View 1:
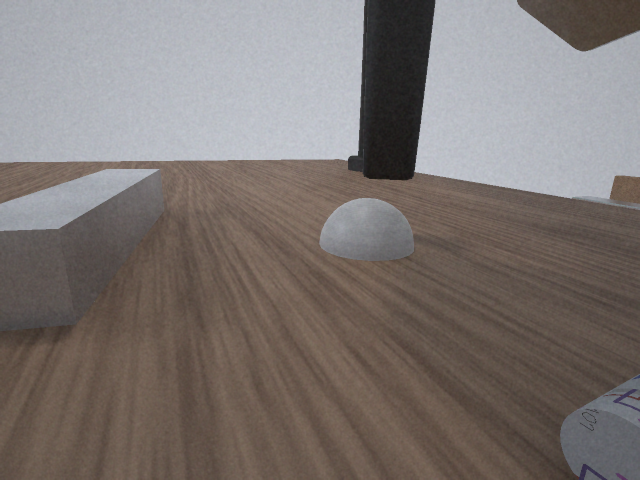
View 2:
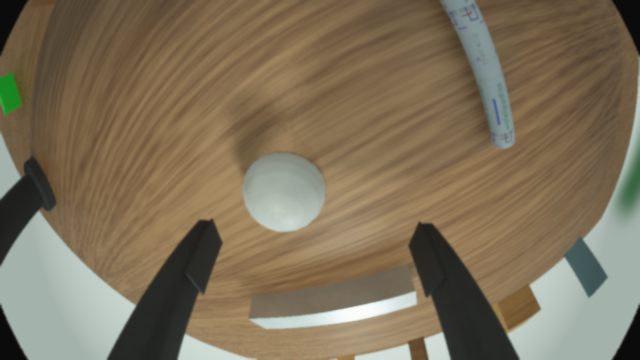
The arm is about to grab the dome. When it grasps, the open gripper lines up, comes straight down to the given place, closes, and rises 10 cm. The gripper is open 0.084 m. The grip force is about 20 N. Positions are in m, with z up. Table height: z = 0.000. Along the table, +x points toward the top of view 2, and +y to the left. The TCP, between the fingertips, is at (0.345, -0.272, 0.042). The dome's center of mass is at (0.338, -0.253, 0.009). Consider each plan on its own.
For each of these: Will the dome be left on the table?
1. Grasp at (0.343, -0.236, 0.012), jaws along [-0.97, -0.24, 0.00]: Yes
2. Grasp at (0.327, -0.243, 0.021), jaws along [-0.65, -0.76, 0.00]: Yes
